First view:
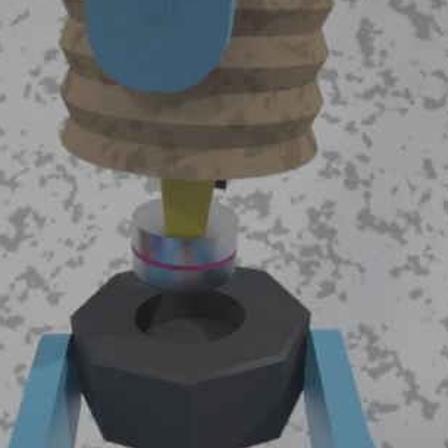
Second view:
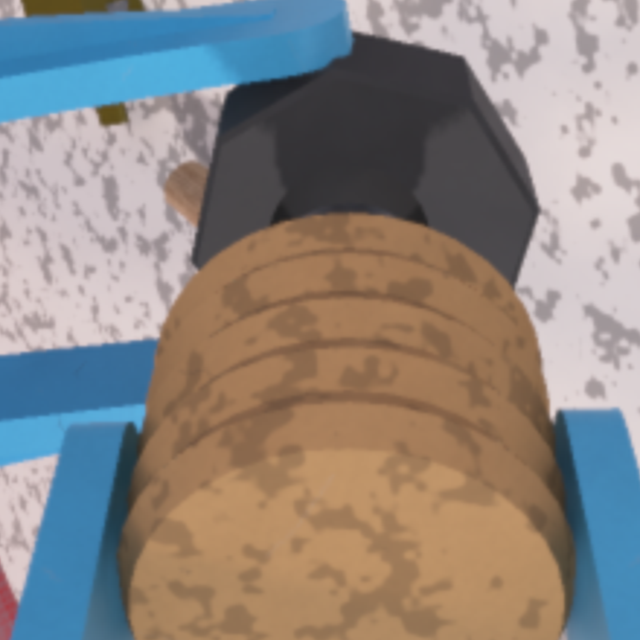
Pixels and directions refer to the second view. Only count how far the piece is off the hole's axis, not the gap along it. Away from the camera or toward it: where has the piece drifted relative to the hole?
Toward it

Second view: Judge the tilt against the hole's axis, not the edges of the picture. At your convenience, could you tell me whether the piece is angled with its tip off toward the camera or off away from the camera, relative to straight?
Toward
